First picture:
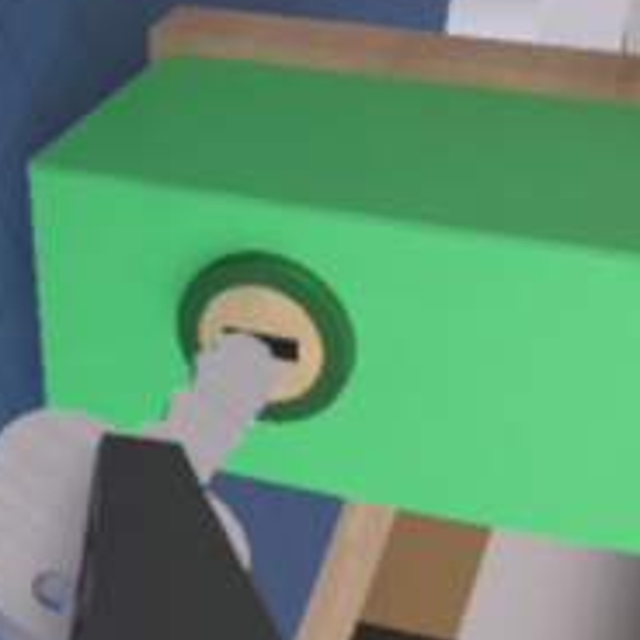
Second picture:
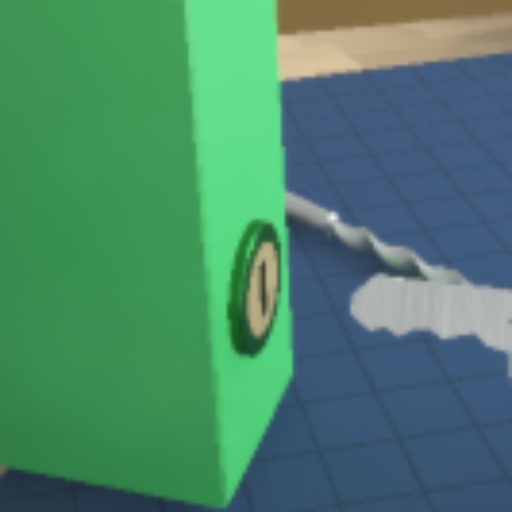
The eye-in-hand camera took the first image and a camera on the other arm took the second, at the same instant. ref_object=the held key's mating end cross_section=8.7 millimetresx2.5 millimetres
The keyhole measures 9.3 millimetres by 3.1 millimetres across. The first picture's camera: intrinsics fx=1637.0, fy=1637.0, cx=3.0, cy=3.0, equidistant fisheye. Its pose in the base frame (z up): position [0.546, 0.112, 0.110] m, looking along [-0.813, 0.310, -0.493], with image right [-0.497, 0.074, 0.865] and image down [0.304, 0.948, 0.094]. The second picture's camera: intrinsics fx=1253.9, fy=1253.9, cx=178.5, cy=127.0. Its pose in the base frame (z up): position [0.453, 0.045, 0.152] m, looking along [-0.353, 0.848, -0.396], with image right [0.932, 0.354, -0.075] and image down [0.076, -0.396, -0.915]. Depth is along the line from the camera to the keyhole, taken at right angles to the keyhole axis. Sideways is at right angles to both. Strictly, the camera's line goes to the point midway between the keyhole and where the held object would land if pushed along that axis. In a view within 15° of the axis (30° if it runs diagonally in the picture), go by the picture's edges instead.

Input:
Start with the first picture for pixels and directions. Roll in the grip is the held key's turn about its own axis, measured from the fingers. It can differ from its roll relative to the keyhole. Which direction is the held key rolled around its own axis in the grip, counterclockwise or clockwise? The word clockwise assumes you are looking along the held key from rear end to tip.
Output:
Clockwise
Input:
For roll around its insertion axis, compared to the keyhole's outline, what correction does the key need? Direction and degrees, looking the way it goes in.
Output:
Counterclockwise 27°
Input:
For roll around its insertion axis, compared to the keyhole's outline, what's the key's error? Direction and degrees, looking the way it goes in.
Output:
Clockwise 27°
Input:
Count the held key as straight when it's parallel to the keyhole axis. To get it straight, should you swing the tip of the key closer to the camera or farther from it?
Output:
farther
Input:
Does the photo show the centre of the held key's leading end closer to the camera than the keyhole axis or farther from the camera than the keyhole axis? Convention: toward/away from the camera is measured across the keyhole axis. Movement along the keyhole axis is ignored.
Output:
Closer
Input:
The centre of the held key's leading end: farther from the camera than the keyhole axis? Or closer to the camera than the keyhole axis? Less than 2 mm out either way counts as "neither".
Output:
Closer
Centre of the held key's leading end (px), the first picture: x=251, y=347
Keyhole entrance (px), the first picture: x=260, y=344
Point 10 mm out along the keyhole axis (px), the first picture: x=225, y=388
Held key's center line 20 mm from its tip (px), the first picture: x=164, y=457
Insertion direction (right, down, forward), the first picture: [0.50, -0.30, 0.81]
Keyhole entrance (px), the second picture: x=262, y=289
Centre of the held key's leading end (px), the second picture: x=352, y=303
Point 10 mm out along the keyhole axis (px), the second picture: x=325, y=296
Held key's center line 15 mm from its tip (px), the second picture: x=459, y=316
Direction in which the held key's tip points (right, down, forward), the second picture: [-0.95, -0.07, 0.32]
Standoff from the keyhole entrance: 16.9 mm
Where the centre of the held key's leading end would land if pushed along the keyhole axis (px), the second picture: x=240, y=289
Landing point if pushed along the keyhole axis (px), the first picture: x=309, y=273
